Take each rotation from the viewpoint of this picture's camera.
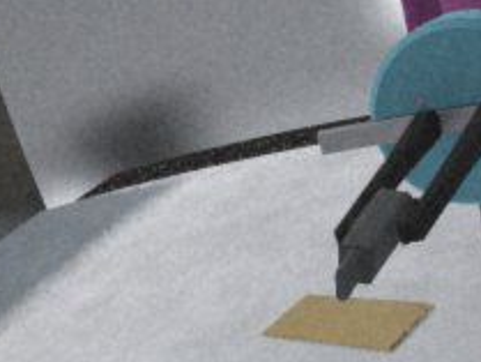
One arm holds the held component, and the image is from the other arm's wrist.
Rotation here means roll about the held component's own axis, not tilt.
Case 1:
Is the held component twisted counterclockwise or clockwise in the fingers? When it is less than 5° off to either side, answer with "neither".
clockwise
